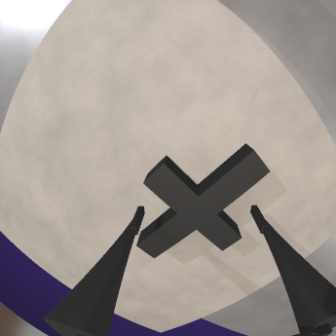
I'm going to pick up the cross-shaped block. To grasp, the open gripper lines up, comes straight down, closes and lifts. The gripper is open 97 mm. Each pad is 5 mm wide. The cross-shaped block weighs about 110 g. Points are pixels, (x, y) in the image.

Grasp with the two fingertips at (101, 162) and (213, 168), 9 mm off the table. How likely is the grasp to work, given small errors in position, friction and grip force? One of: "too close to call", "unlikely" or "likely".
unlikely
